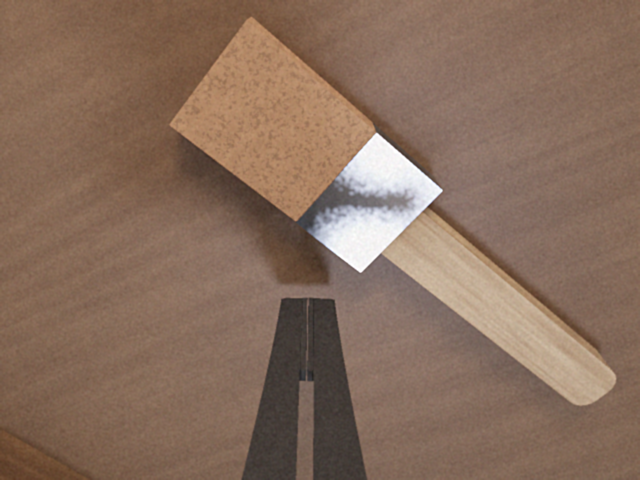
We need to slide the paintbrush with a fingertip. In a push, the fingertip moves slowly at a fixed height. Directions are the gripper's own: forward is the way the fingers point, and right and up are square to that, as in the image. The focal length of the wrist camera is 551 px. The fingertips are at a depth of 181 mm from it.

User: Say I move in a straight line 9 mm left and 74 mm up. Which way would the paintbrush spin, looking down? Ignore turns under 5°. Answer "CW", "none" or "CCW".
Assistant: CW
